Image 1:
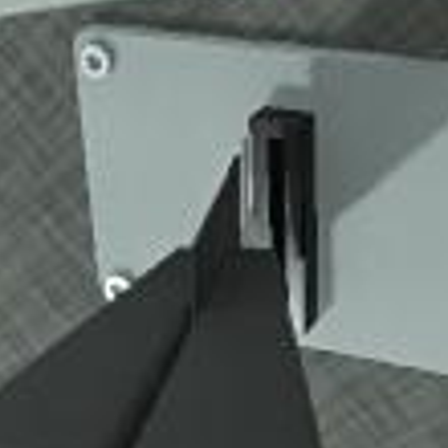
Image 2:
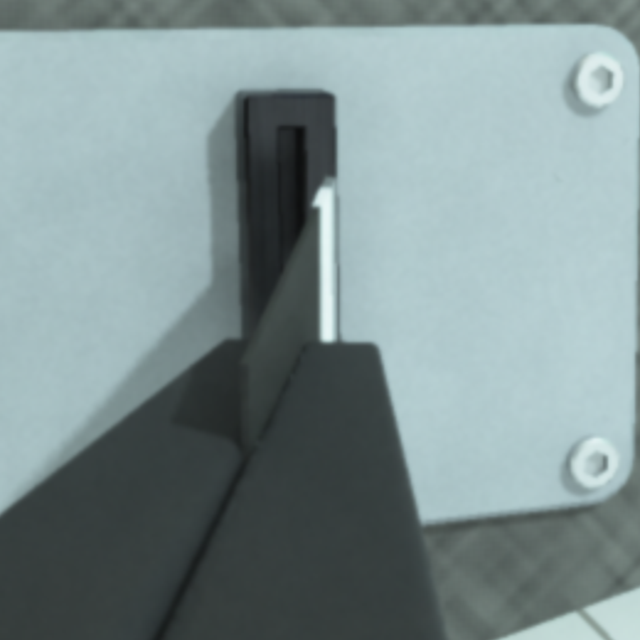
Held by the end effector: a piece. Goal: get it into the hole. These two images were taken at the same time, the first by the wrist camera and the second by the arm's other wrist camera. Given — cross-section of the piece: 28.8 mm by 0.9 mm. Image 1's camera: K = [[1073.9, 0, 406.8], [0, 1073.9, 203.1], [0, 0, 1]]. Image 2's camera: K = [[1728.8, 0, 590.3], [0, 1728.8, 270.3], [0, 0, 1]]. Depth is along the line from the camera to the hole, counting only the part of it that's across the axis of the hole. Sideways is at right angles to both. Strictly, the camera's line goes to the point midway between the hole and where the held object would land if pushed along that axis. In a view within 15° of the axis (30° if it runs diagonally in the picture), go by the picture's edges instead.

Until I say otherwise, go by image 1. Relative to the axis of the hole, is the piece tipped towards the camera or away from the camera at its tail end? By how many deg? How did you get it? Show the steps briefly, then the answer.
Tip at (246, 229)
10 mm back along its center line: (238, 252)
If it were straight, that would be at (215, 257)
The difference has a component of 17.5 px towards the camera
At about 5.59 px/mm, that's 17.5 / 5.59 = 3.1 mm
Its tail end leans asin(3.1 / 10) = 18° that way, so its tip points away from the camera
Answer: towards, 18°
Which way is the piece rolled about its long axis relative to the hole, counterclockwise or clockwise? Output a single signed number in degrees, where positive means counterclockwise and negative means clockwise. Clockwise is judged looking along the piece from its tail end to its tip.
0
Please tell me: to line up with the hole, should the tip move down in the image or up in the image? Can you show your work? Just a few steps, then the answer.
Tip at (246, 229), hole at (278, 230)
Gap along the axis ≈ 6.7 mm
Pushed straight in, it lands at (265, 212)
Its miss has a component of 21.3 px up in the image
Scale that way ≈ 6.41 px/mm
Offset = 21.3 / 6.41 = 3.3 mm
Answer: down
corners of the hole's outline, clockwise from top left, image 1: (268, 139), (281, 140), (287, 315), (274, 313)
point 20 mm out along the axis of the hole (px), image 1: (217, 287)
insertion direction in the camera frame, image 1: [0.32, -0.38, 0.87]
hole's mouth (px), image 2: (295, 284)
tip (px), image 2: (332, 325)
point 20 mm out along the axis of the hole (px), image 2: (344, 330)
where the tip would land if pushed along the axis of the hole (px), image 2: (316, 310)
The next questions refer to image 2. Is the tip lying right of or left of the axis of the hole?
right
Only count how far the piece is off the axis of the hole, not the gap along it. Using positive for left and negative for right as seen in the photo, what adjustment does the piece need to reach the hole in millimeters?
+2.0 mm
